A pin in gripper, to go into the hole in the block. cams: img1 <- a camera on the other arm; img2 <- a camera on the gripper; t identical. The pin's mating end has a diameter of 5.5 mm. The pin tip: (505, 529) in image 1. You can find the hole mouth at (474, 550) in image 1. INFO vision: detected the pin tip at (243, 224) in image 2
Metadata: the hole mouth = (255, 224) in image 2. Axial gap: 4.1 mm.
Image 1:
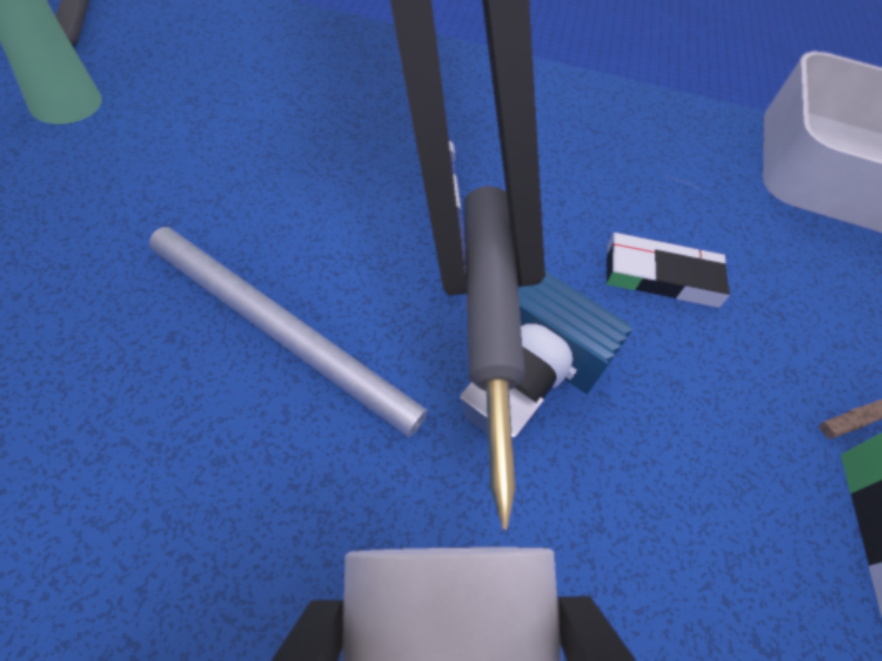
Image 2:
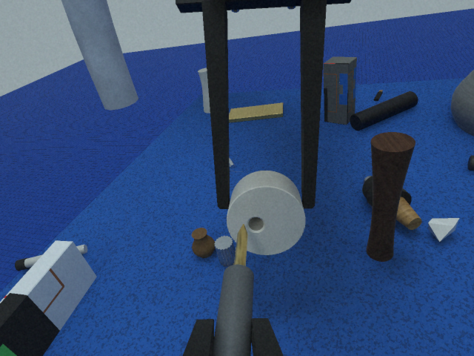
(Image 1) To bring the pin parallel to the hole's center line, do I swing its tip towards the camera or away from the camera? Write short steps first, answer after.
Tip at (505, 529)
50 mm back along its center line: (493, 321)
If it were straight, that would be at (494, 306)
The difference has a component of 11.9 px away from the camera
At about 1.45 px/mm, that's 11.9 / 1.45 = 8.2 mm
Its back end leans asin(8.2 / 50) = 9° that way, so its tip points towards the camera
=> Away
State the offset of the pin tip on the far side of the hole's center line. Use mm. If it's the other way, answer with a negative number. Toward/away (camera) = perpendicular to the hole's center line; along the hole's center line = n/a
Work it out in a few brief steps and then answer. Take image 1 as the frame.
Image 1: tip at (505, 529), hole at (474, 550)
Image 2: tip at (243, 224), hole at (255, 224)
Let g be the gap along the axis, d the offset away from image 1's camera, and s the offset to the right in image 1
s ≈ 6.6 mm
In image 1 it looks 4.0 mm out along the axis: 1.0 g + 0.03 d = 4.0
In image 2 it looks 0.2 mm out along the axis: 0.5 g + 0.87 d - 0.01 s = 0.2
Solving: g = 4.1 mm, d = -2.0 mm
=> -2.0
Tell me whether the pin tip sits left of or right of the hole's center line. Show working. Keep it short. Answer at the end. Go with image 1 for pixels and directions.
Tip at (505, 529), hole at (474, 550)
Gap along the axis ≈ 4.1 mm
Pushed straight in, it lands at (506, 549)
Its miss has a component of 31.6 px right
Scale that way ≈ 4.8 px/mm
Offset = 31.6 / 4.8 = 6.6 mm
=> Right
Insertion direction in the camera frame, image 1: [0.02, 0.94, -0.33]
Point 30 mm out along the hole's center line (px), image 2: (254, 258)
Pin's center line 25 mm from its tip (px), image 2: (240, 259)
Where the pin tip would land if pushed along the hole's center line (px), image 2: (243, 220)
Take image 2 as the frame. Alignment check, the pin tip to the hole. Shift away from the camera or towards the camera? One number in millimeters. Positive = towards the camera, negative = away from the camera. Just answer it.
-1.9
